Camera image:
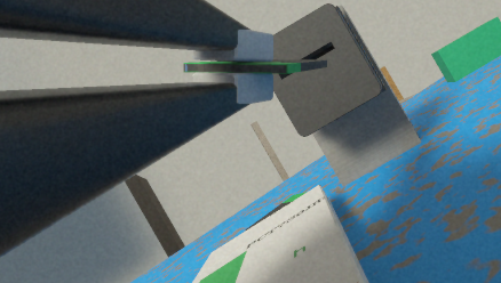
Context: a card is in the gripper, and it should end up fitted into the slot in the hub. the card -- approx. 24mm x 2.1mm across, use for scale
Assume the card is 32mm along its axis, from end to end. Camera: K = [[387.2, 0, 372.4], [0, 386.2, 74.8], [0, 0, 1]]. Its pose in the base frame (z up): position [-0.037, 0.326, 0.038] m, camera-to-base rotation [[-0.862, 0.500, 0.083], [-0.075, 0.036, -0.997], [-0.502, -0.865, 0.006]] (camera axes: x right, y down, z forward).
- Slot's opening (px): (306, 60)
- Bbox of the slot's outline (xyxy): [277, 41, 335, 79]
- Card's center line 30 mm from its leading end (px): (238, 67)
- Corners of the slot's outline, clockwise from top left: (277, 72), (331, 41), (335, 48), (281, 79)
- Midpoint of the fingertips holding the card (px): (254, 66)
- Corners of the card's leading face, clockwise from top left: (250, 59), (327, 60), (327, 67), (250, 66)
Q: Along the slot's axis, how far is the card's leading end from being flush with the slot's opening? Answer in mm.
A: Can't tell exactly when looking along the axis: roughly 35 to 52 mm. A look from the side would settle it.
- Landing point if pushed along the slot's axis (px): (314, 64)
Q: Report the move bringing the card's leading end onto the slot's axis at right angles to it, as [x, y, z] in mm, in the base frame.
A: [2.2, 0.1, 3.1]
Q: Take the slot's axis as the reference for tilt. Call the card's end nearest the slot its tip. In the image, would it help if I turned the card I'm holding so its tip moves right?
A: No
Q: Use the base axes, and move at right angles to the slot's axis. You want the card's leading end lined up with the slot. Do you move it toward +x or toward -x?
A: +x
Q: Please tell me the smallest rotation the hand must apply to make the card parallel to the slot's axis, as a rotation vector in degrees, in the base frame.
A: [-1, 0, 7]
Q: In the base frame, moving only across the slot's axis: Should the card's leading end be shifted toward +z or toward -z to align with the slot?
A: +z
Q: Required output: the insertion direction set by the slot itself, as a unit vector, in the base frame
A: [0.04, -1.00, 0.00]
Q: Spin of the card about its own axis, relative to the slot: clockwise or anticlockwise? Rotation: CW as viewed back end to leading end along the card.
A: Clockwise
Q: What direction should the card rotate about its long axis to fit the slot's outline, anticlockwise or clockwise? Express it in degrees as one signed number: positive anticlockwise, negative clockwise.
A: 31
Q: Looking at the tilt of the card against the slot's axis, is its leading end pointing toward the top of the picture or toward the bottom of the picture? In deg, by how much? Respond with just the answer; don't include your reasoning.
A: Up, 3 degrees
